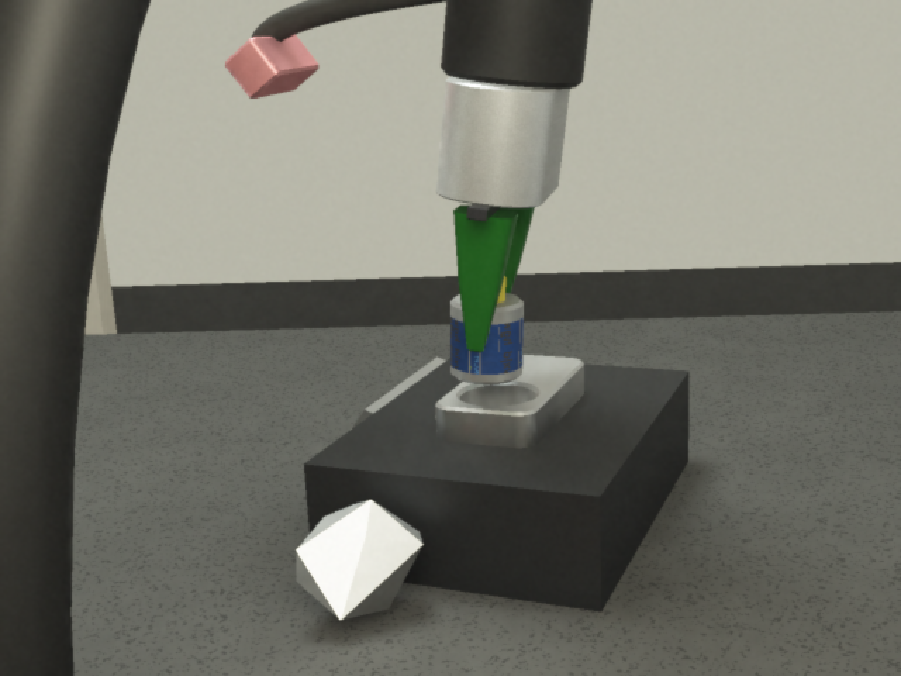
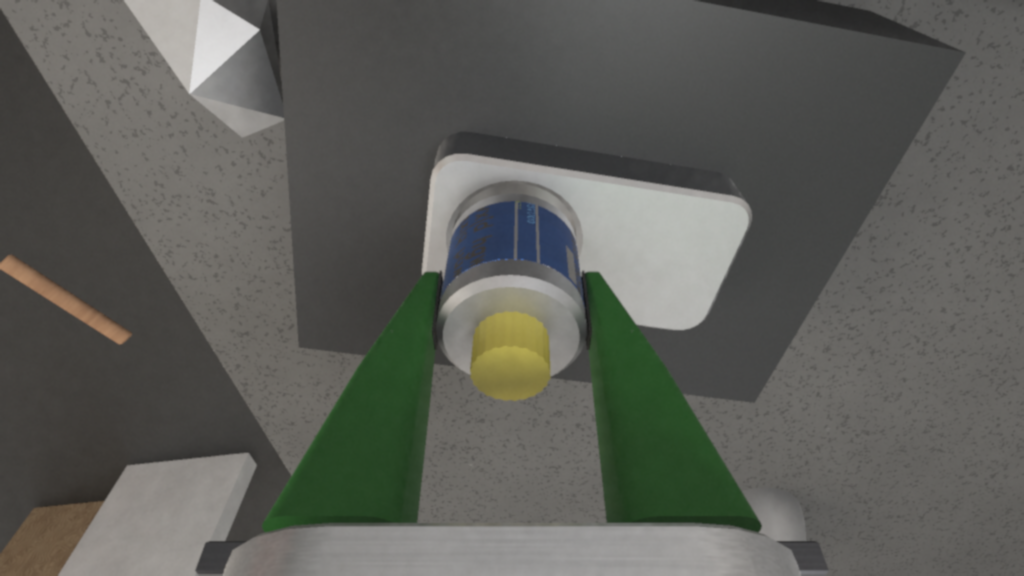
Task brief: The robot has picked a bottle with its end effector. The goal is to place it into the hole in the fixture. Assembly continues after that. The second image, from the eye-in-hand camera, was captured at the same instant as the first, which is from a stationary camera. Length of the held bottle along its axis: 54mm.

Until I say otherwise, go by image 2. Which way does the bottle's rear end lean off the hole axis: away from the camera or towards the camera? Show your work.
If it were straight, the bottle would be seen about 32° from end-on
It's seen about 35° from end-on
Its rear end leans 35 - 32 = 3° away from the camera, so its leading end points towards the camera
Final answer: away

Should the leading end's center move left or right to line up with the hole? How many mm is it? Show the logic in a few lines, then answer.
Leading end at [513, 244], hole at [514, 243]
Gap along the axis ≈ 10.6 mm
Pushed straight in, it lands at [513, 227]
Its miss has a component of 1.0 px left
Scale that way ≈ 3.03 px/mm
Offset = 1.0 / 3.03 = 0.3 mm
Final answer: right, 0.3 mm

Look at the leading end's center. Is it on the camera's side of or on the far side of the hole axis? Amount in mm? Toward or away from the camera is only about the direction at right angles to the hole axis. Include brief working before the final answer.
Image 2: leading end at [513, 244], hole at [514, 243]
Image 1: leading end at [486, 374], hole at [498, 393]
Let g be the gap along the axis, d the offset away from image 2's camera, and s the offset to the right in image 2
s ≈ -0.3 mm
In image 2 it looks 0.6 mm out along the axis: 0.53 g + 0.85 d = 0.6
In image 1 it looks 10.3 mm out along the axis: 0.95 g - 0.06 d + 0.3 s = 10.3
Solving: g = 10.6 mm, d = -5.9 mm
Final answer: camera's side, 5.9 mm
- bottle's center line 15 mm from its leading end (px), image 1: [486, 347]
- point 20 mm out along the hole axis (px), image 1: [496, 357]
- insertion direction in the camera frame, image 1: [0.05, 0.96, 0.27]
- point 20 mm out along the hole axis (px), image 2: [514, 277]
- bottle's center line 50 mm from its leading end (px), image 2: [510, 362]
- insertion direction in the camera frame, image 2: [0.00, -0.59, 0.80]
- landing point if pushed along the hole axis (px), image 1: [487, 392]

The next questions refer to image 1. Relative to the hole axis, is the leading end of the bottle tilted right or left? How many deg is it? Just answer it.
left, 3°

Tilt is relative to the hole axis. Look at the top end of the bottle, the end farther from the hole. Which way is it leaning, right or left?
Right
